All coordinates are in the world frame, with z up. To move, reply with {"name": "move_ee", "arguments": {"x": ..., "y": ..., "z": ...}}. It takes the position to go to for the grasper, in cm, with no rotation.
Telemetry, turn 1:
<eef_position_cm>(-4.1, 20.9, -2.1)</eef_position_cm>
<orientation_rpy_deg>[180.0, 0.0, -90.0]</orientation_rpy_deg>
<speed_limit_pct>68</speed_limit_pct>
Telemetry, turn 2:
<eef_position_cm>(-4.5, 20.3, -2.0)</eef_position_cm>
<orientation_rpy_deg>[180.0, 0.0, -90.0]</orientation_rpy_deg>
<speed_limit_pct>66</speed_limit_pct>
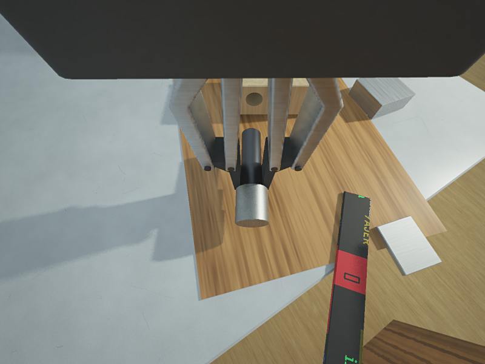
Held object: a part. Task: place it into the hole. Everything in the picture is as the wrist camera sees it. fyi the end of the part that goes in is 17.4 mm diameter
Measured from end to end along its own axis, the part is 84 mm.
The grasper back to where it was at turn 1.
{"name": "move_ee", "arguments": {"x": -4.1, "y": 20.9, "z": -2.1}}
